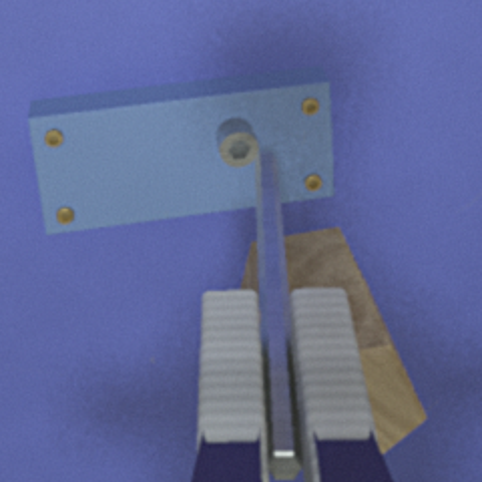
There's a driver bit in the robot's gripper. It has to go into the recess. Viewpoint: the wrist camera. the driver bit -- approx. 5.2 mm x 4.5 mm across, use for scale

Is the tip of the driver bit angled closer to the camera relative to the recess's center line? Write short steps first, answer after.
Tip at [265, 160]
50 mm back along its center line: [274, 300]
If it were straight, that would be at [319, 314]
The difference has a component of 24.3 px closer to the camera
At about 4.68 px/mm, that's 24.3 / 4.68 = 5.2 mm
Its rear end leans asin(5.2 / 50) = 6° that way, so its tip points farther from the camera
So: No
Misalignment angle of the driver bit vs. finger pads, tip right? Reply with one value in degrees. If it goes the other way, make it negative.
1
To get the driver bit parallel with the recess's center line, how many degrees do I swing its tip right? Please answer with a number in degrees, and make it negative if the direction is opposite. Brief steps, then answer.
Tip at [265, 160]
50 mm back along its center line: [274, 300]
If it were straight, that would be at [319, 314]
The difference has a component of 38.4 px left
At about 5.79 px/mm, that's 38.4 / 5.79 = 6.6 mm
Its rear end leans asin(6.6 / 50) = 8° that way, so its tip points right
So: -8
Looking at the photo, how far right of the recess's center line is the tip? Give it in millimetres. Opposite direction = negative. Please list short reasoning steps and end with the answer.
Tip at [265, 160], recess at [239, 150]
Gap along the axis ≈ 5.7 mm
Pushed straight in, it lands at [261, 147]
Its miss has a component of 21.9 px right
Scale that way ≈ 4.22 px/mm
Offset = 21.9 / 4.22 = 5.2 mm
So: 5.2
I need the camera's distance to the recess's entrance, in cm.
20.2 cm
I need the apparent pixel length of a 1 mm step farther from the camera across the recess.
3.7
